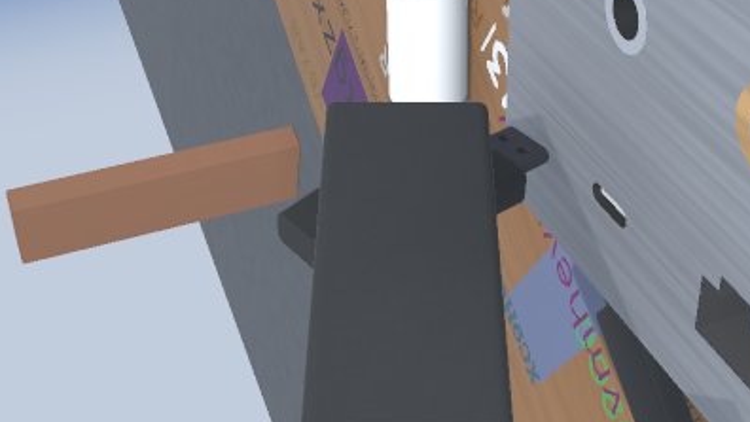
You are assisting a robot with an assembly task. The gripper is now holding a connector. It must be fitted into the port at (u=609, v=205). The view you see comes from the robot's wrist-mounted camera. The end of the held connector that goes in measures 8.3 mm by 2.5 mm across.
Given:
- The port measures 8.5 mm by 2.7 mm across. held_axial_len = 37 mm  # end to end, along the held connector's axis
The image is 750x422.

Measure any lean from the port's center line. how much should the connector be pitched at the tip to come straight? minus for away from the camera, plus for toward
+14°
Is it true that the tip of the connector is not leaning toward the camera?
Yes
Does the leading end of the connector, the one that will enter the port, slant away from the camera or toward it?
away
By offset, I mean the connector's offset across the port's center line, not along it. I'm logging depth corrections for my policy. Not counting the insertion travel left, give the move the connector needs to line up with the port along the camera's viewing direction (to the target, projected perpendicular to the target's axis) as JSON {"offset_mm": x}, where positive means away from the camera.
{"offset_mm": -16.6}
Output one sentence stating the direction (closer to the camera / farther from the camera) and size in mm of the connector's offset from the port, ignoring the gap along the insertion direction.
The connector is 16.6 mm farther from the camera.
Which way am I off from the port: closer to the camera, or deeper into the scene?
Deeper into the scene.
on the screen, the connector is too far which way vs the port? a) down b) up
b
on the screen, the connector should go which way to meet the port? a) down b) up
a
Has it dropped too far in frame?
No
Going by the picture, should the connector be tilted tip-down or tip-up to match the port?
tip-down
